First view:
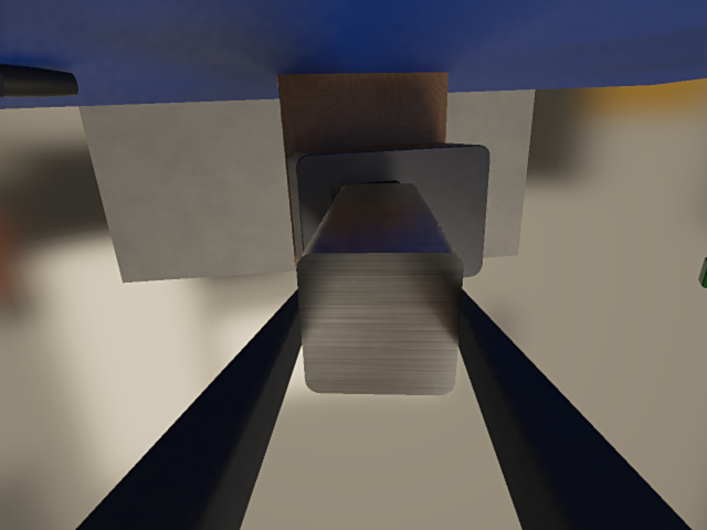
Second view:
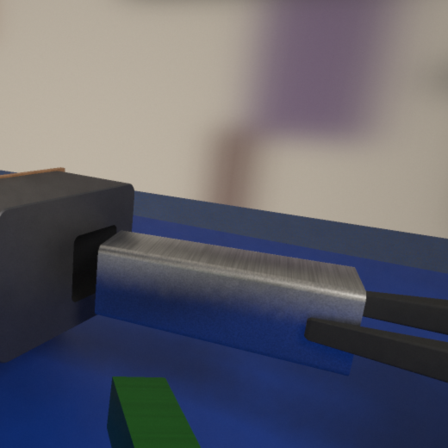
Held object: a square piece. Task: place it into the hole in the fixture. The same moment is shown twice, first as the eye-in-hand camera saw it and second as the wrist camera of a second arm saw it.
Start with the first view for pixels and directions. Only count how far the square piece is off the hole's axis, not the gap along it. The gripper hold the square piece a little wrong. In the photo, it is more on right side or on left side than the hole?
Right side

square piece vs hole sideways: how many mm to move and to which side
2.5 mm, left

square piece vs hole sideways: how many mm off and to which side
2.5 mm, right

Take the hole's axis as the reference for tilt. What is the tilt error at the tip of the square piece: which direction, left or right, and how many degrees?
Right, 17°

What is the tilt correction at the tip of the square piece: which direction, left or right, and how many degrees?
Left, 17°

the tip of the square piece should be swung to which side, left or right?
left
